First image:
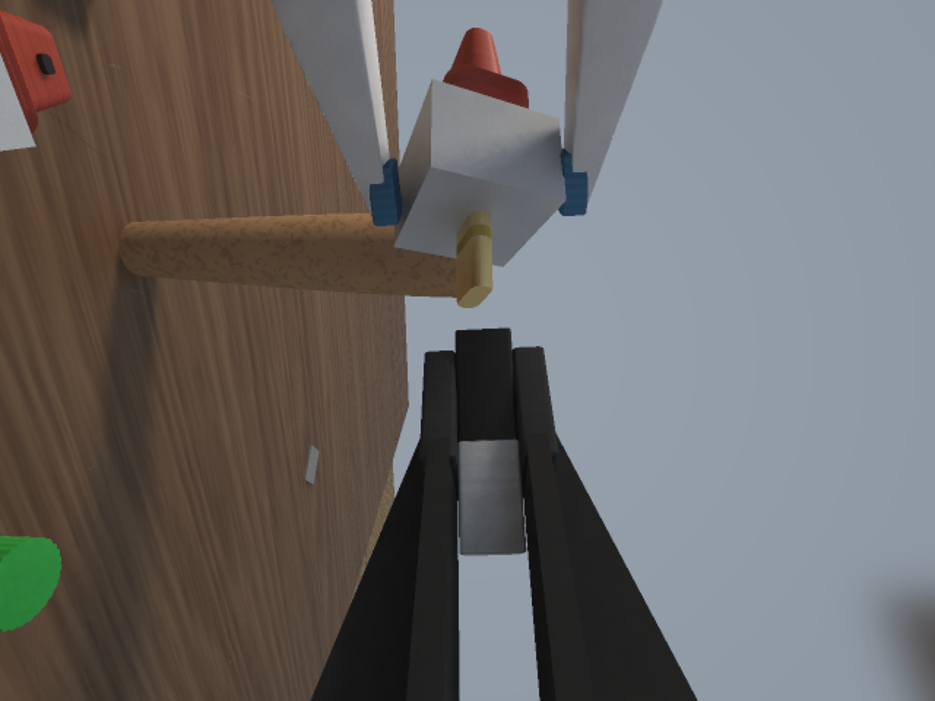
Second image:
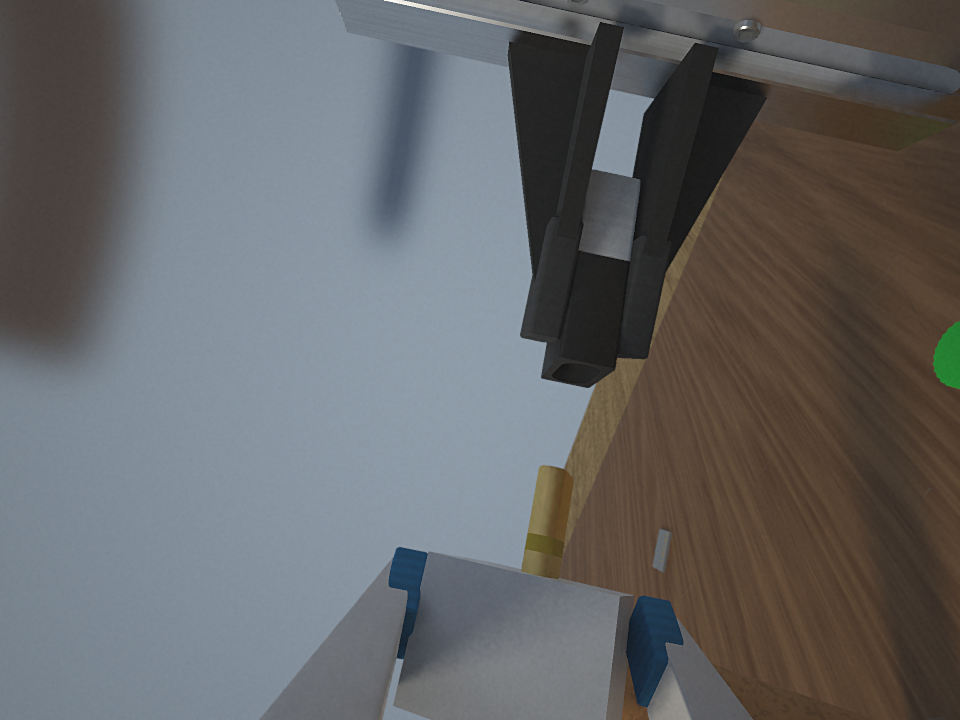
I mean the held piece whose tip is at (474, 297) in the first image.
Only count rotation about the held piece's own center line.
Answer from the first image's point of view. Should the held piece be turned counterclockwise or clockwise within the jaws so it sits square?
counterclockwise

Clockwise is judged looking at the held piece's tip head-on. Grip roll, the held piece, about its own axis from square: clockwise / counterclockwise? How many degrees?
clockwise, 23.8°

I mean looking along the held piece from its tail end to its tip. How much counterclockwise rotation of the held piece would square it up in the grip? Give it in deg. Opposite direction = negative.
-23.8

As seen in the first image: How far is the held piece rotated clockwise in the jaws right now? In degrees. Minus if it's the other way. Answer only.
+23.8
